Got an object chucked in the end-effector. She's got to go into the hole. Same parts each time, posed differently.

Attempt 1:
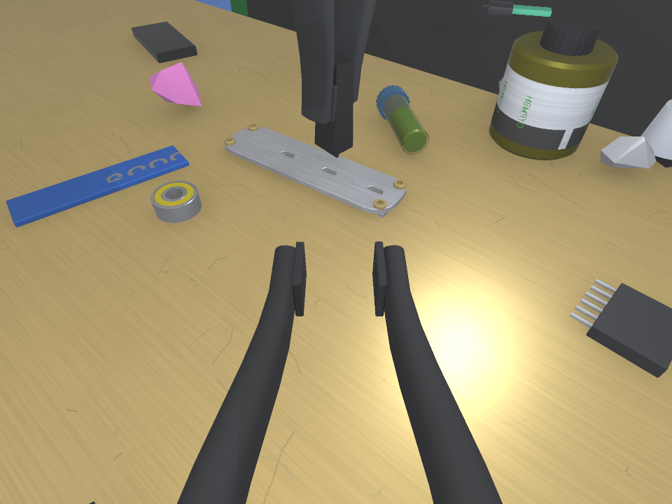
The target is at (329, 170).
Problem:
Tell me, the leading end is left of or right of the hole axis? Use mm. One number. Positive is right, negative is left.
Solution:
2.1
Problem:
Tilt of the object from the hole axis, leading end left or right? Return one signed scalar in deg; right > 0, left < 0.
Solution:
-1
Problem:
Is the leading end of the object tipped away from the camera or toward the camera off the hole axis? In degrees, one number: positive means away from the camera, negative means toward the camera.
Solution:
1

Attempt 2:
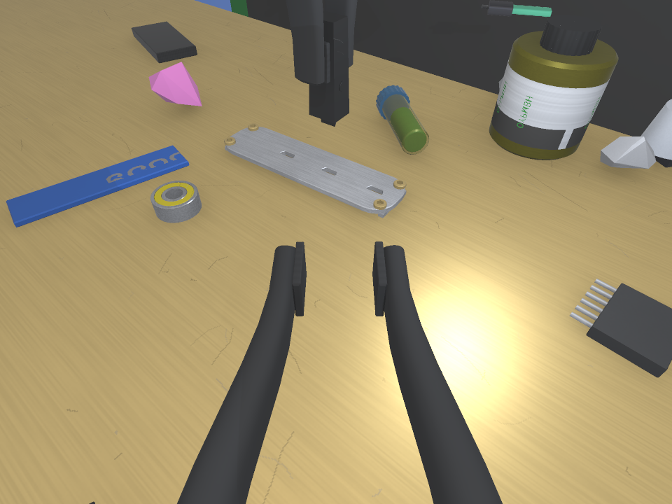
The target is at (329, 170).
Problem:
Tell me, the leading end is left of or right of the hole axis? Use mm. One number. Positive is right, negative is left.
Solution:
0.0
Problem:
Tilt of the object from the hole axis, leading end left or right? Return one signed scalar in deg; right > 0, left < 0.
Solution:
0
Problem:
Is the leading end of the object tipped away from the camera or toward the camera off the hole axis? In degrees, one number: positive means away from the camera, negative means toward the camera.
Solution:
0

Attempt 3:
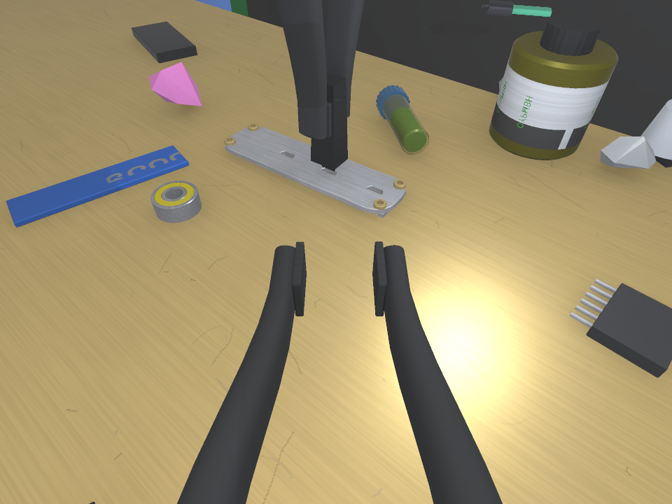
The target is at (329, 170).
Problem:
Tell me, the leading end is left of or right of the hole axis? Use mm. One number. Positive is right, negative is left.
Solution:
-0.1
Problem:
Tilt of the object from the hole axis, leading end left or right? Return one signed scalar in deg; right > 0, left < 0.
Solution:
0
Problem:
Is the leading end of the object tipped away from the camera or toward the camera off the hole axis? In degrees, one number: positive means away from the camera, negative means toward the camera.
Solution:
0

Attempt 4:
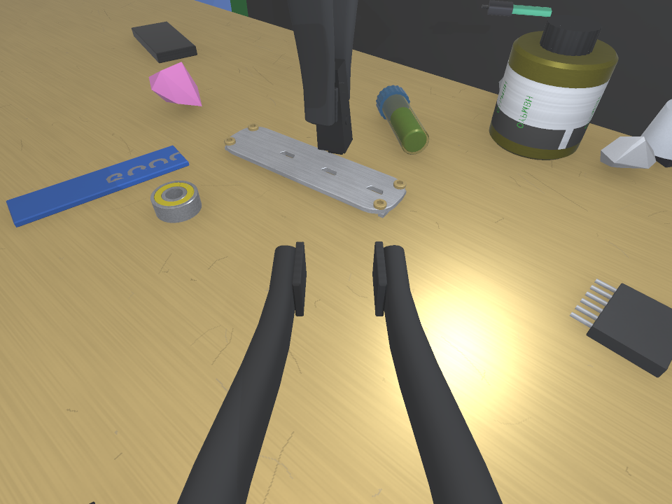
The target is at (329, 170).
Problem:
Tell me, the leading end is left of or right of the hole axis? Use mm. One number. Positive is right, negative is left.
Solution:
3.6
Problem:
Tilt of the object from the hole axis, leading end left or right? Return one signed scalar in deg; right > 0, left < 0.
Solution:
4
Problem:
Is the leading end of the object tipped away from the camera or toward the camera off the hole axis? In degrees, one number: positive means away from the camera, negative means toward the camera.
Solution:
4

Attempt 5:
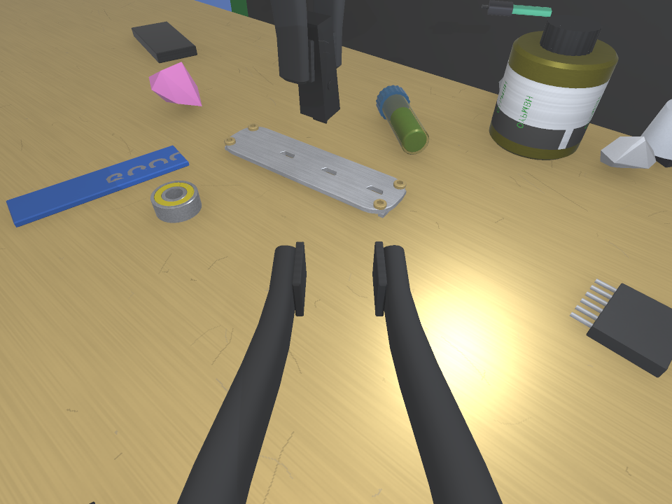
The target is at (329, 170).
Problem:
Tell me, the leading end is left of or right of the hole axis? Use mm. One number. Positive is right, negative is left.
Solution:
-4.2
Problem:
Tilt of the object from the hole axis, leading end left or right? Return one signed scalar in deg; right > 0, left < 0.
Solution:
3
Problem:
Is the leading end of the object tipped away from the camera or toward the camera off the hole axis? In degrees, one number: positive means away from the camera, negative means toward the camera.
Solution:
5

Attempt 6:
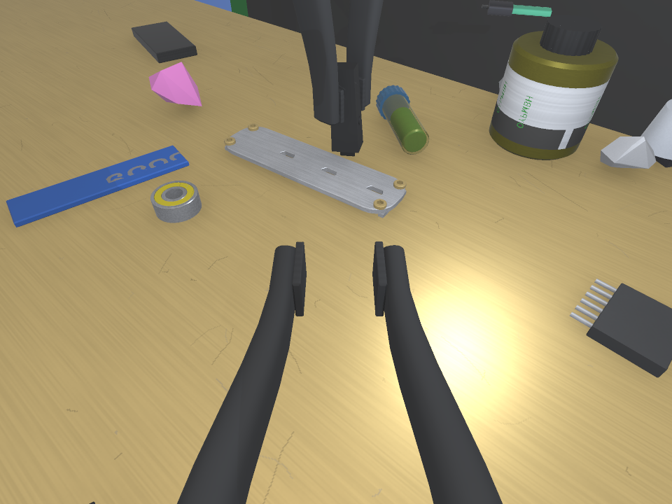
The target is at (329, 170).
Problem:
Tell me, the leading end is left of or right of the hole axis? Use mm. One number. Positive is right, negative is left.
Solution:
10.4
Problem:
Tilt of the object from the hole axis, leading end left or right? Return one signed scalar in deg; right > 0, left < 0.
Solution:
4
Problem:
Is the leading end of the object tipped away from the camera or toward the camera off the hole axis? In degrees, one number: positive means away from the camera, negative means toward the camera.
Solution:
-4
